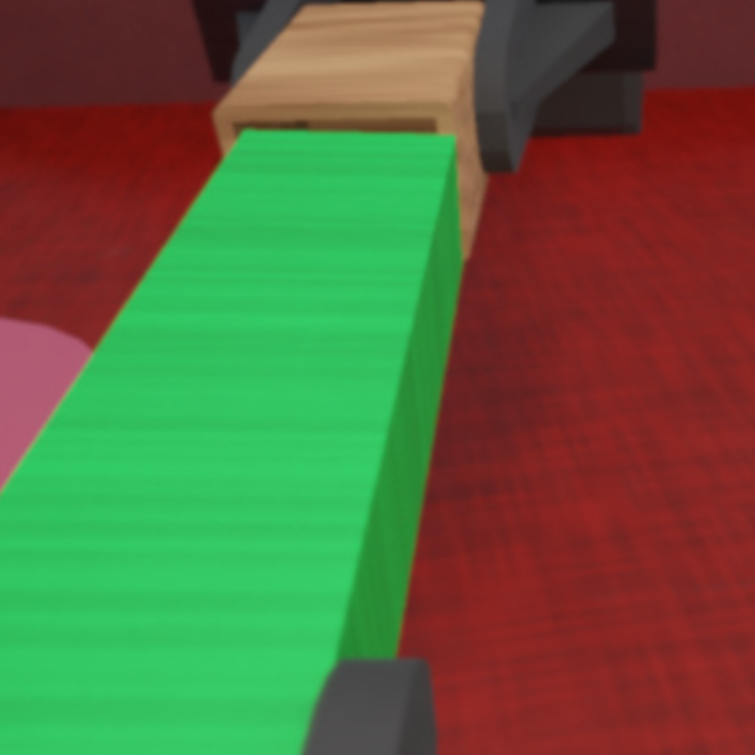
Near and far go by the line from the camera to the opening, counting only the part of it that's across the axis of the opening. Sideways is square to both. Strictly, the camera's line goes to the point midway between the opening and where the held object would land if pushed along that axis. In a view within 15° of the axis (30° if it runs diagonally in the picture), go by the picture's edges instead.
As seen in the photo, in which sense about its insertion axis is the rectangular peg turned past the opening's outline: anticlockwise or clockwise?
clockwise
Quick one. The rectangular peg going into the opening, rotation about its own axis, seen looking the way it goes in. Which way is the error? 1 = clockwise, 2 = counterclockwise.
1
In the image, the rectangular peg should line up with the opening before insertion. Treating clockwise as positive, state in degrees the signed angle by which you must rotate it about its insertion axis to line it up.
-4°
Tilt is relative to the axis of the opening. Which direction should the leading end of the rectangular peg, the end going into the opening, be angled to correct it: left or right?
right
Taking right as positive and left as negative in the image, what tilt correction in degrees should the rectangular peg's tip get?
2°
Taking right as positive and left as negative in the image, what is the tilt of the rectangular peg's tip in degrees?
-2°
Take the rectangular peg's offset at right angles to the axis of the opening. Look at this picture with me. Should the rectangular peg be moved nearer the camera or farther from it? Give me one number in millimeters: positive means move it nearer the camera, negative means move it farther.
-5.4 mm
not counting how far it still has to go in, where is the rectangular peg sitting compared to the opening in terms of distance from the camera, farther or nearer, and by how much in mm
nearer, 5.4 mm
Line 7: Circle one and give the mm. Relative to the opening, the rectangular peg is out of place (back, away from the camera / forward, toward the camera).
Forward, toward the camera, 5.4 mm
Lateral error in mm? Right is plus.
1.9 mm
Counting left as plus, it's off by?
-1.9 mm
